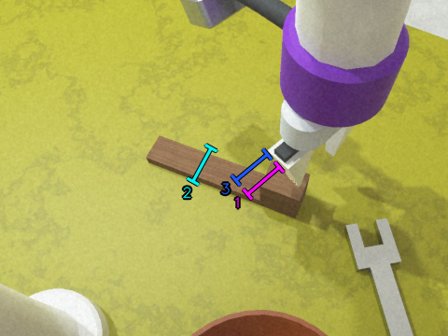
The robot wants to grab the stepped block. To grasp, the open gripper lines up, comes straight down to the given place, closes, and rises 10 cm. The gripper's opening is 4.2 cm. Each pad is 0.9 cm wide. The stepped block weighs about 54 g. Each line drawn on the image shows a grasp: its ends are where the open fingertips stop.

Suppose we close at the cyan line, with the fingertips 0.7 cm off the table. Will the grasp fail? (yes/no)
no
